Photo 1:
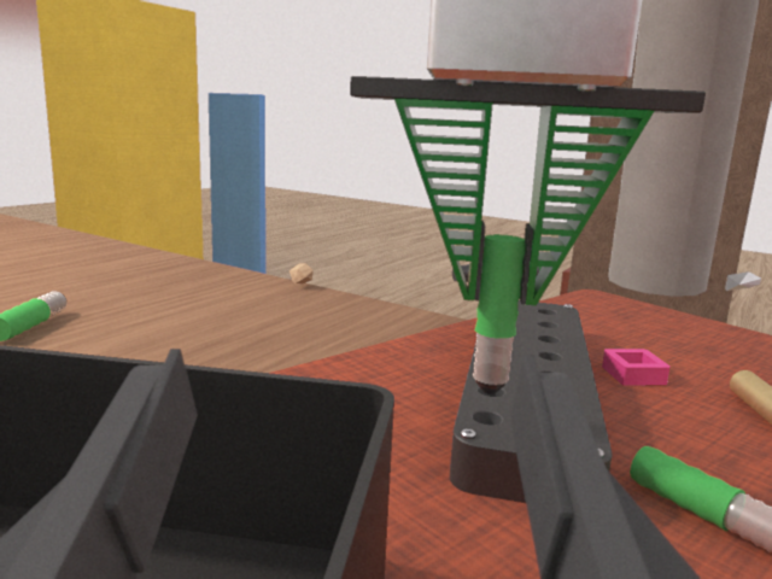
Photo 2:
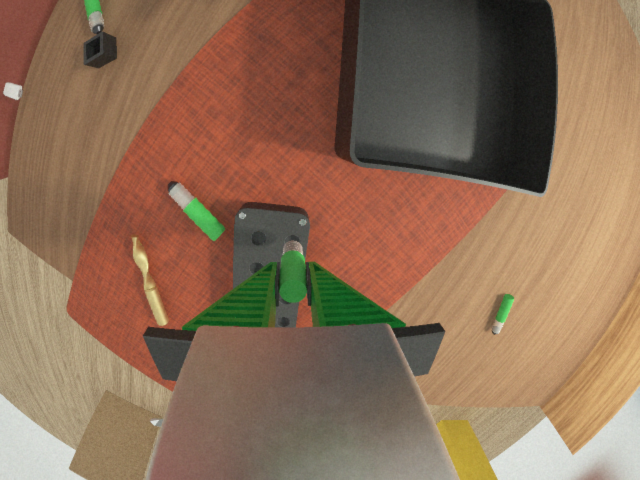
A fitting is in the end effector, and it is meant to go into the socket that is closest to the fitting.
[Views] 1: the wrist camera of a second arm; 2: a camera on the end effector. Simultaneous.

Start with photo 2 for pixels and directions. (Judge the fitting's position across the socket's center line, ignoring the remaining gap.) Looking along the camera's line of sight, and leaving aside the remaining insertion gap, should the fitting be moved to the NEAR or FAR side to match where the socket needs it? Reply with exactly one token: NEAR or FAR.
FAR
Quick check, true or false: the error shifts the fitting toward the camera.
True
